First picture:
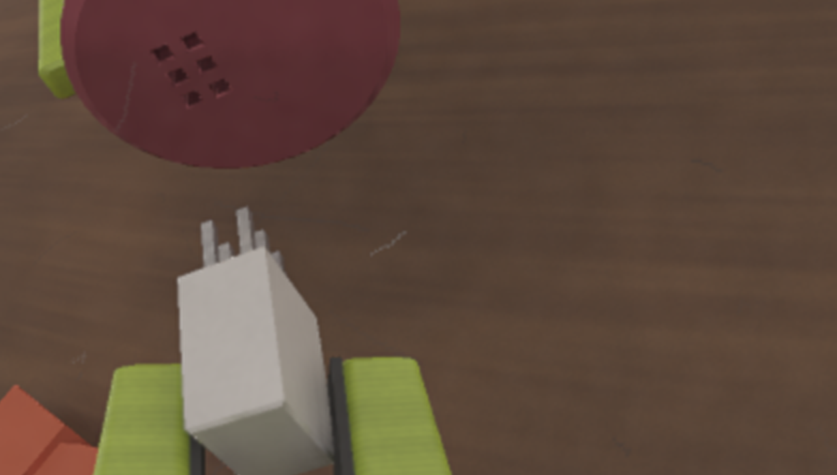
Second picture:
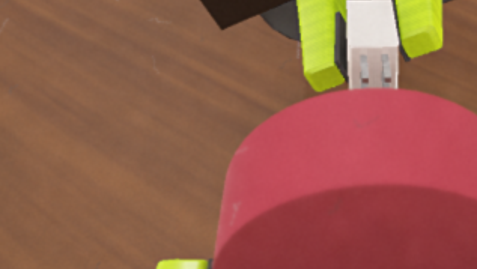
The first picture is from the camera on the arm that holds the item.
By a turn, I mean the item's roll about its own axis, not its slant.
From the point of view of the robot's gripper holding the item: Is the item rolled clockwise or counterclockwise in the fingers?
Counterclockwise
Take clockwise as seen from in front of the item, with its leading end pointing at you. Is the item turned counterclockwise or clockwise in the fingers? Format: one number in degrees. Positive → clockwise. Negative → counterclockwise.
24.7
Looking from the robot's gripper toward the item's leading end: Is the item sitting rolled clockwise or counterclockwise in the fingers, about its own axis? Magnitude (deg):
Counterclockwise, 24.7°
